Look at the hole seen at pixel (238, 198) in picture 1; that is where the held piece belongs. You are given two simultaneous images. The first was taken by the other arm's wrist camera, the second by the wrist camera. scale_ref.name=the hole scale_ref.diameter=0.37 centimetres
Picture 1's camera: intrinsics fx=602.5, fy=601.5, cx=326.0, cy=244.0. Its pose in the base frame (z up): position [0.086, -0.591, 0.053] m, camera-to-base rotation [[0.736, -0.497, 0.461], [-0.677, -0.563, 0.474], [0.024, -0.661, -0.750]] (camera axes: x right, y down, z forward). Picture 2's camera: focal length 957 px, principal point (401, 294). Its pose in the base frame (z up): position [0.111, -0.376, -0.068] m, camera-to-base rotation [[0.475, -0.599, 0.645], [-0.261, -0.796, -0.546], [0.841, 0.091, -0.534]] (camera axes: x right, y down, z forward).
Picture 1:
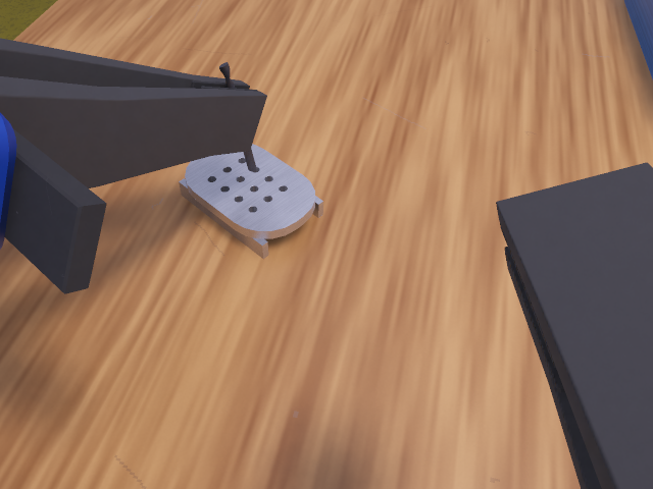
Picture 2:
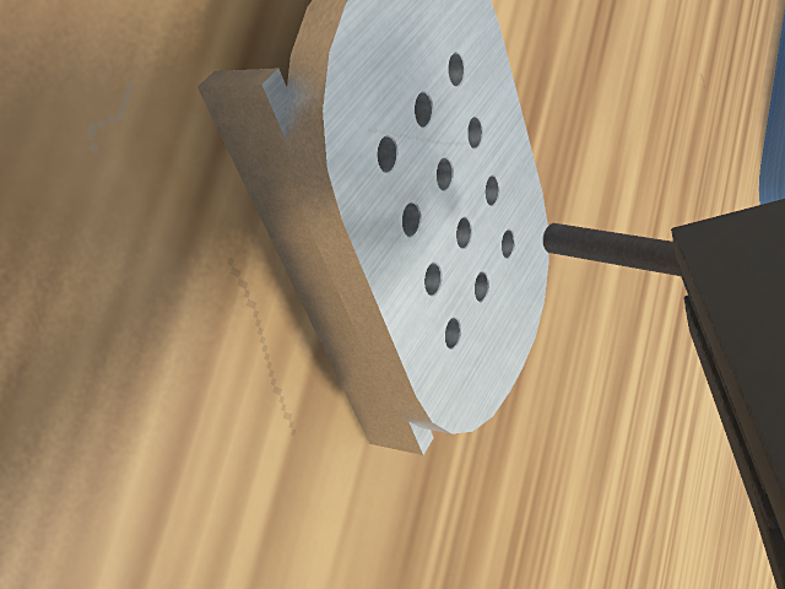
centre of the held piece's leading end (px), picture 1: (252, 168)
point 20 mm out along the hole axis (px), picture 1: (234, 162)
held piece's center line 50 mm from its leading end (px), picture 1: (225, 70)
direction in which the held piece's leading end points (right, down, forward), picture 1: [0.09, 0.58, 0.81]
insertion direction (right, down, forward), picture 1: [-0.02, 0.66, 0.75]
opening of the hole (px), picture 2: (433, 279)
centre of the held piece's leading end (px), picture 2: (549, 237)
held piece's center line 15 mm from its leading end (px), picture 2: (671, 257)
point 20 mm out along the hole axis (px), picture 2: (597, 295)
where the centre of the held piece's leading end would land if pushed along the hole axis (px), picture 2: (464, 232)
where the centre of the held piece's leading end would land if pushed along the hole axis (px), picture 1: (254, 188)

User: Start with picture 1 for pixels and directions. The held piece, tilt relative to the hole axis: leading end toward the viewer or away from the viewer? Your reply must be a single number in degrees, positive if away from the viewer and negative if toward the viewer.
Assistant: +5

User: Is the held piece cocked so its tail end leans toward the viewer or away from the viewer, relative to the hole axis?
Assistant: toward

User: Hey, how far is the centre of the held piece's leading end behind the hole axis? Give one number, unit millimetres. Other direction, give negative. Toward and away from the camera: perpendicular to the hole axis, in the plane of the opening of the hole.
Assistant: +5.4

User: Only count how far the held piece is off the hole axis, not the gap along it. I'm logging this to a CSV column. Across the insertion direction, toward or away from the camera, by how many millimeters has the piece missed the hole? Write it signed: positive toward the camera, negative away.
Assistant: -5.4

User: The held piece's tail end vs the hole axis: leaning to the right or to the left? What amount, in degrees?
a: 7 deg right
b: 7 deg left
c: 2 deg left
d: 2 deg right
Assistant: b

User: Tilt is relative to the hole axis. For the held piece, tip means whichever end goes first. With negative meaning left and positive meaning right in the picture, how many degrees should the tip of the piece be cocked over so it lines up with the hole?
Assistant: -7°

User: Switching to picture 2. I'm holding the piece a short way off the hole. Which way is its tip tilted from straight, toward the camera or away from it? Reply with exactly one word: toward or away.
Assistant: away
